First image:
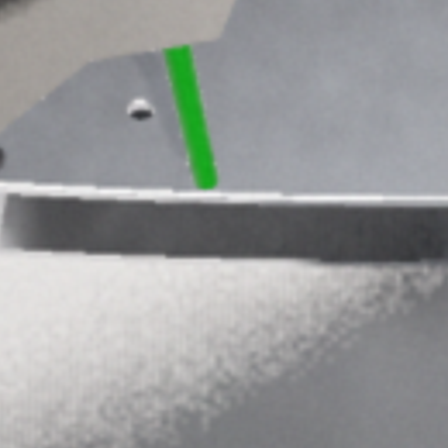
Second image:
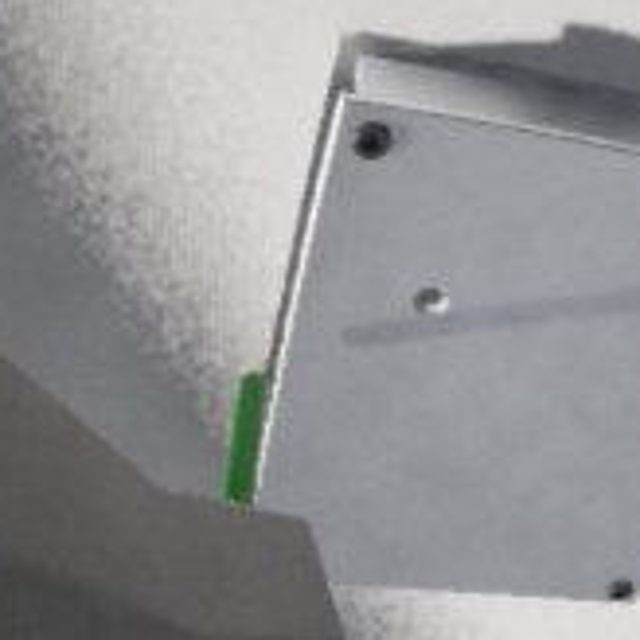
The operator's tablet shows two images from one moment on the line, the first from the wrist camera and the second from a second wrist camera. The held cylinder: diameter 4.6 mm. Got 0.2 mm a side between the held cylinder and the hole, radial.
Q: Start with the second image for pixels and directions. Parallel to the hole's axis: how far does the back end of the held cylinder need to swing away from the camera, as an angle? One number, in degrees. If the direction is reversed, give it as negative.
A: +9.7

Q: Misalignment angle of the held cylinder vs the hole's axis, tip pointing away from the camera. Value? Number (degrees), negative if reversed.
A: +9.7

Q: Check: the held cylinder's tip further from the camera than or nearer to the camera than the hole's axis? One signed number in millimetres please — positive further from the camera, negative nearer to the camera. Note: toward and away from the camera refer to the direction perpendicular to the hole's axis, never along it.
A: +7.0

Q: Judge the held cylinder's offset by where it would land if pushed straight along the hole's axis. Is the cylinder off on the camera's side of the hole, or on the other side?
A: the other side

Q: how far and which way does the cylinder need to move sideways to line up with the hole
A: 27.6 mm right

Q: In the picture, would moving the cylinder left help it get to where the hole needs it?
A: No

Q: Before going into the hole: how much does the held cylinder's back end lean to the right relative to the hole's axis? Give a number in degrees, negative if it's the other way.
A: -2.5

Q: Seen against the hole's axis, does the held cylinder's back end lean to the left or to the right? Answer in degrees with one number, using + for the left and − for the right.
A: +2.5
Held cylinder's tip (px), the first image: [206, 179]
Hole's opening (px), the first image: [140, 110]
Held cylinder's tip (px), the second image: [254, 384]
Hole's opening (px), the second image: [430, 301]
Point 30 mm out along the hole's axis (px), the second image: [447, 436]
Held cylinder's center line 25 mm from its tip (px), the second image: [241, 483]
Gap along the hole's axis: 8.9 mm
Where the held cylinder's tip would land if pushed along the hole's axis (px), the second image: [255, 346]
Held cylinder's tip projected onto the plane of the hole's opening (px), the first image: [205, 213]

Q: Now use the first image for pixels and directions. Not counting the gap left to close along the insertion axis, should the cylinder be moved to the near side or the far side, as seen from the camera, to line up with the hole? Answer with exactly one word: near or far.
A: far

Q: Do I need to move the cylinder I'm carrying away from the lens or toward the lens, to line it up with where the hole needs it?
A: I need to move it away from the lens.
